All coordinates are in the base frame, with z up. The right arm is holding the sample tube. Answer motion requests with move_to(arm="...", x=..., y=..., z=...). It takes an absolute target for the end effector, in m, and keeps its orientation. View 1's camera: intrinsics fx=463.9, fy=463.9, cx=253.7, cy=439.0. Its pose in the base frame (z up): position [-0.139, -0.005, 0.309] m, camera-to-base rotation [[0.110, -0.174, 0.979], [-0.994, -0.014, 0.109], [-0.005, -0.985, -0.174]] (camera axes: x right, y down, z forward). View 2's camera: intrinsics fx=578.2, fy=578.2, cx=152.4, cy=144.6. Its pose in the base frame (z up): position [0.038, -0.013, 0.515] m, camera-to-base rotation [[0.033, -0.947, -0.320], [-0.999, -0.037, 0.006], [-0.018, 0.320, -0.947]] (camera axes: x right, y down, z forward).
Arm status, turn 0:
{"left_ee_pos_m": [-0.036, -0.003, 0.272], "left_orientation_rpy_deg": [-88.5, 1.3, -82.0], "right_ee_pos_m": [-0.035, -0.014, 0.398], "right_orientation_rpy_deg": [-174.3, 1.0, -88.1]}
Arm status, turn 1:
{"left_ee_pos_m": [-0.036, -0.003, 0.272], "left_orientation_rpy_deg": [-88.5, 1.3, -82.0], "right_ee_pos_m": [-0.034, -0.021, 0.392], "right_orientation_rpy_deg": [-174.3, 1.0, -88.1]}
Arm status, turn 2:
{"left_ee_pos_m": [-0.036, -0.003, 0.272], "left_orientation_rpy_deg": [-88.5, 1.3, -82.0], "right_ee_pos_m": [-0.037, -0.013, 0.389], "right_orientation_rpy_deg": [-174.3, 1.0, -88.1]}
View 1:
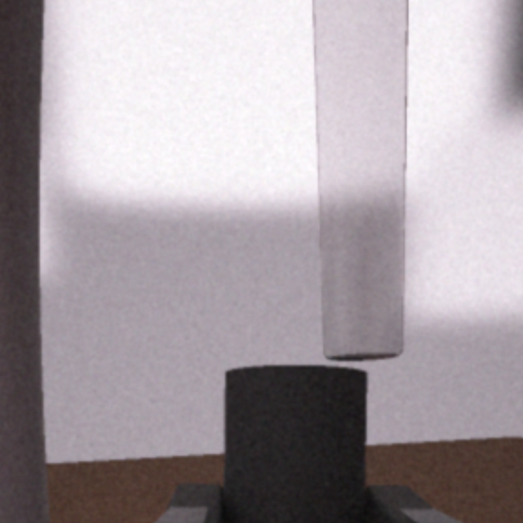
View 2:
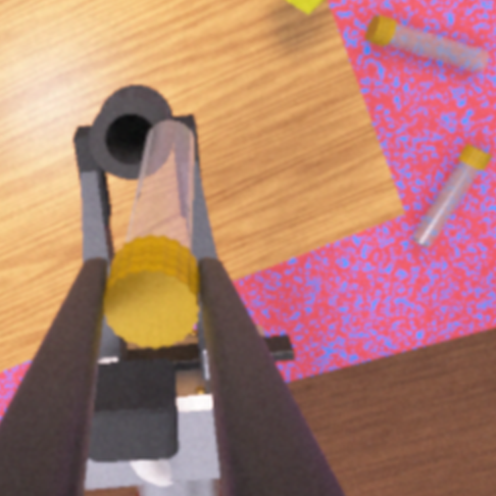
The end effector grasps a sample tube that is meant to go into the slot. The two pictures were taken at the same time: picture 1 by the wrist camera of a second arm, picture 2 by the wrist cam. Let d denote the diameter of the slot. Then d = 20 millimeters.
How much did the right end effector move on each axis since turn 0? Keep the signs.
[-0.002, 0.001, -0.009]
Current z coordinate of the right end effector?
0.389 m
